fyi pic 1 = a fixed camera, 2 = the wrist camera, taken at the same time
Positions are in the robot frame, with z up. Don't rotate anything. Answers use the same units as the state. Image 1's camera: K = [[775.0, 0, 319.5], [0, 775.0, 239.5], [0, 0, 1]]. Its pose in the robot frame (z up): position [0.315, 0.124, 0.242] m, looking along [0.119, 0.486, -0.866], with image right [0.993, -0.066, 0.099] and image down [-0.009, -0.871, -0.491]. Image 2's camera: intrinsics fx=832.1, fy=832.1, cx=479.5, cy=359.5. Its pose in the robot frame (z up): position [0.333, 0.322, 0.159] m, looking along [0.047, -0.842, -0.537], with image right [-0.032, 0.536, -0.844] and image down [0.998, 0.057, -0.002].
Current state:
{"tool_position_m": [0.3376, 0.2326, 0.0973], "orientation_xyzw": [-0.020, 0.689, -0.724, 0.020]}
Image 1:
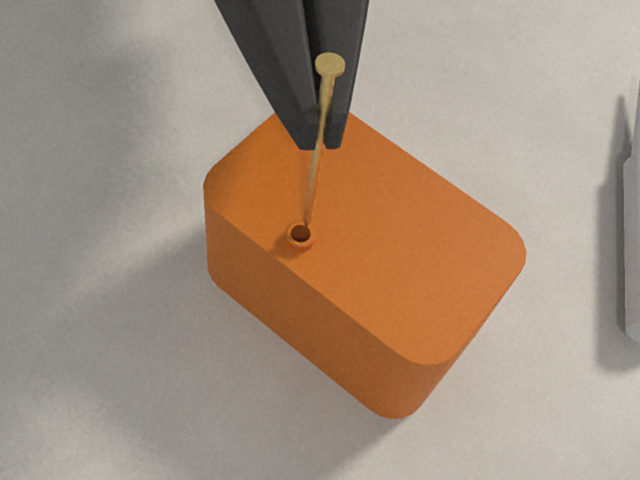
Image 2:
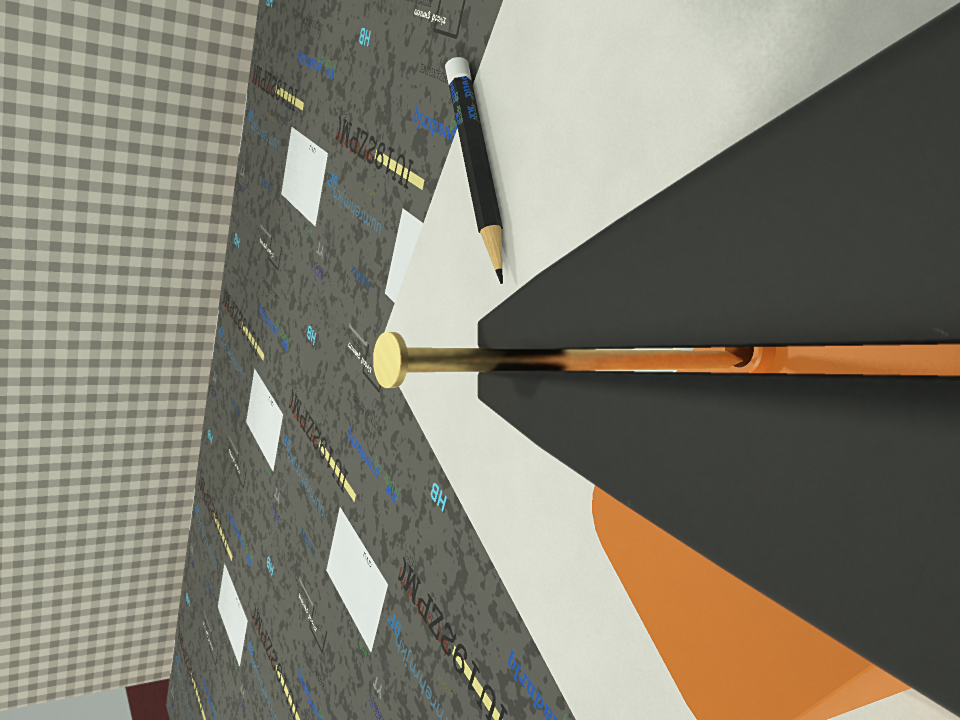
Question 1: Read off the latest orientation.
[-0.020, 0.689, -0.724, 0.020]
